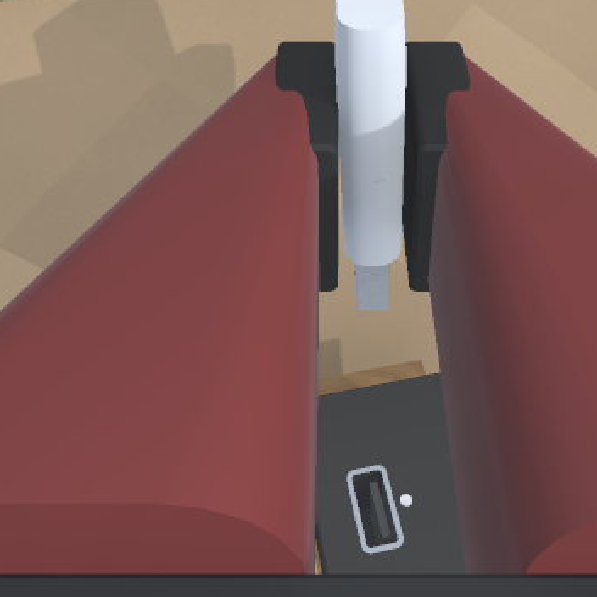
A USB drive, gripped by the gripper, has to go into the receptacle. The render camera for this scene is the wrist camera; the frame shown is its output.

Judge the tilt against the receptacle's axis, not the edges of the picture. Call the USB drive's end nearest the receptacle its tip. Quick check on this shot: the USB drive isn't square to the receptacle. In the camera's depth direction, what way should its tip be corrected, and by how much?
Toward the camera, 6°
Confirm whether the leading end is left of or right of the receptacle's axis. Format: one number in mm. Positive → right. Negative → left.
0.9
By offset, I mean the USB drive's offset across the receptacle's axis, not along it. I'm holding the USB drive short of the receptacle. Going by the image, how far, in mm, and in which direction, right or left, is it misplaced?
0.9 mm, right
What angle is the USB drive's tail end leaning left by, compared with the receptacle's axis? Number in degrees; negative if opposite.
-1
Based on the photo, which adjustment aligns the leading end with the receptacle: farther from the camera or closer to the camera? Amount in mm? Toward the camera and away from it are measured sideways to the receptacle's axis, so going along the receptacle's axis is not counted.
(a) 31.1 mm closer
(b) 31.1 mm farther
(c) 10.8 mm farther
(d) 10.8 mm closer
d
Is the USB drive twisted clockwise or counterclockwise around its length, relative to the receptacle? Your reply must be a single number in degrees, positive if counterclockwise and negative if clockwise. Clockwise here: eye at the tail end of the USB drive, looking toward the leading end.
-11
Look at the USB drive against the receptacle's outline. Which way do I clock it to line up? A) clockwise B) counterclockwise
B
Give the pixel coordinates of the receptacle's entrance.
(374, 507)
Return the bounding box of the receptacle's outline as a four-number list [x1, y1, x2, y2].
[351, 469, 399, 548]
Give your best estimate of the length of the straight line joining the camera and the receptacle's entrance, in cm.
15.3 cm
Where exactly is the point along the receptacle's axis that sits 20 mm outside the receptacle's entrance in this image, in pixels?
(371, 439)
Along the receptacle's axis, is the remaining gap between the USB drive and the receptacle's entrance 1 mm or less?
No
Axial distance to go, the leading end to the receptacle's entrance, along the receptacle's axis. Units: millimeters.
44.0 mm
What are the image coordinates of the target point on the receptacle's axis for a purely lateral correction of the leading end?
(367, 337)
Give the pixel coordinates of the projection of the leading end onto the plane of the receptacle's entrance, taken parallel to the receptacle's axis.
(377, 447)
